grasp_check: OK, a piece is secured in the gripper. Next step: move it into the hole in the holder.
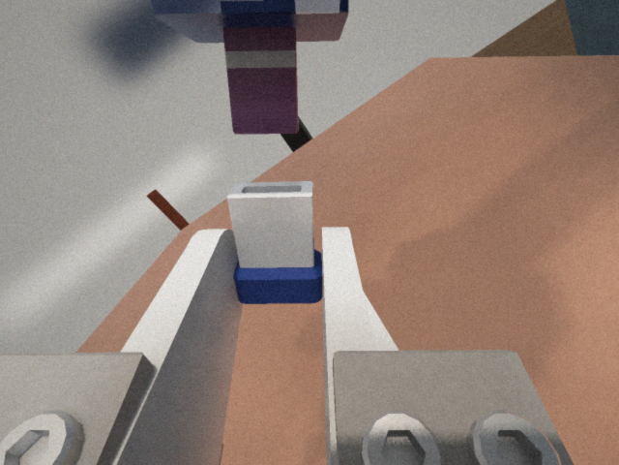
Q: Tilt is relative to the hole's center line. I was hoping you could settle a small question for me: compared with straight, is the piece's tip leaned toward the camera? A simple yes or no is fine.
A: Yes
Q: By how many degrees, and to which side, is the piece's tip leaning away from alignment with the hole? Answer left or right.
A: 2.4 degrees, left
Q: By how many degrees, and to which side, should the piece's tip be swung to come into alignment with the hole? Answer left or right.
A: 2.4 degrees, right
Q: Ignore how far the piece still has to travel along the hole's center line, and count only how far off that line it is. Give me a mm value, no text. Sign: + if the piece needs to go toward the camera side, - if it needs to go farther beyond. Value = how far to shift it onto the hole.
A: -1.4
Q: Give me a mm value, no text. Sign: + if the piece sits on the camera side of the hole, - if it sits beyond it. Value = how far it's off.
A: 1.4
